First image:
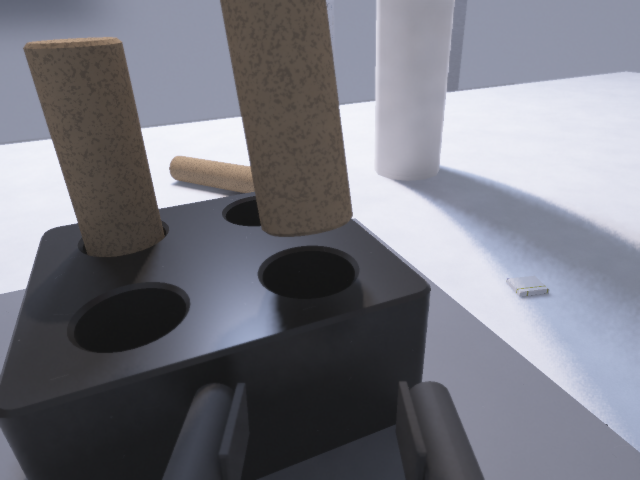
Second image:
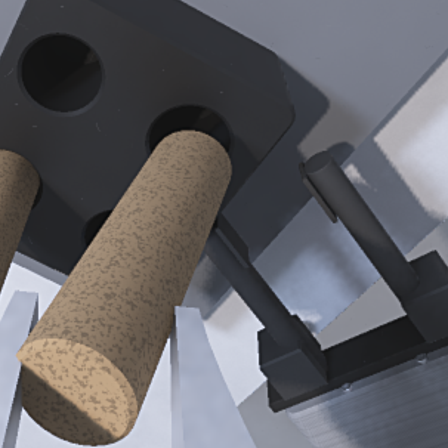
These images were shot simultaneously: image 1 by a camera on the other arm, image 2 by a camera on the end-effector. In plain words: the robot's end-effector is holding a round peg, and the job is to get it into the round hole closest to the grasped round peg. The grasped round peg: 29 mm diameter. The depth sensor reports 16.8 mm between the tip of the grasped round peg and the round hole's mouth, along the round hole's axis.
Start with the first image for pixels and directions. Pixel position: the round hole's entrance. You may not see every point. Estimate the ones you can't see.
(308, 269)

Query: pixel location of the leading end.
(308, 224)

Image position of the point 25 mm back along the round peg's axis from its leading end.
(295, 144)

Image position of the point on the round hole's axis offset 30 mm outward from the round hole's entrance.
(304, 184)

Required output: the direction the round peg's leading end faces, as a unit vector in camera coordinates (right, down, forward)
[0.14, 0.95, 0.26]

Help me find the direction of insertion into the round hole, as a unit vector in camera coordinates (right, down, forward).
[0.03, 0.89, 0.46]

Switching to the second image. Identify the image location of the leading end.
(191, 166)

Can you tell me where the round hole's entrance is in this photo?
(189, 144)

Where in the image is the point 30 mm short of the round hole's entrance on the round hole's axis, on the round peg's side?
(189, 185)

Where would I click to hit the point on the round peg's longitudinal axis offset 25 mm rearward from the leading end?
(175, 196)

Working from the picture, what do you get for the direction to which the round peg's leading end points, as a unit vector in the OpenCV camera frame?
[0.38, -0.43, 0.82]

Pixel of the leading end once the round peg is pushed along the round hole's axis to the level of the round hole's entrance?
(191, 144)

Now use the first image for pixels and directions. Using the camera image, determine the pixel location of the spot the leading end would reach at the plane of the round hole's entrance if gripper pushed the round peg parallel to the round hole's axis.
(310, 270)

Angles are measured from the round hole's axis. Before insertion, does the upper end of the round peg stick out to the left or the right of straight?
left

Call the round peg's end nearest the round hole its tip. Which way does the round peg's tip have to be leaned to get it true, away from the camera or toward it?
Away

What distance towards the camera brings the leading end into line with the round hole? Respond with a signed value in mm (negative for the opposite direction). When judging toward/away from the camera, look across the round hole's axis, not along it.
-0.6

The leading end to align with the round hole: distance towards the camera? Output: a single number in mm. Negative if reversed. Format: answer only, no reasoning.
-0.6

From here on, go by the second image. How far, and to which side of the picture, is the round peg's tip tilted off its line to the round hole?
12° to the right

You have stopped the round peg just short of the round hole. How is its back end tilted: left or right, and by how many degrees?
Left, 12°

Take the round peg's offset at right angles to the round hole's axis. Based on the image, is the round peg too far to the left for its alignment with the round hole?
No

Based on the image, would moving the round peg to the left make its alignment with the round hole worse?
No
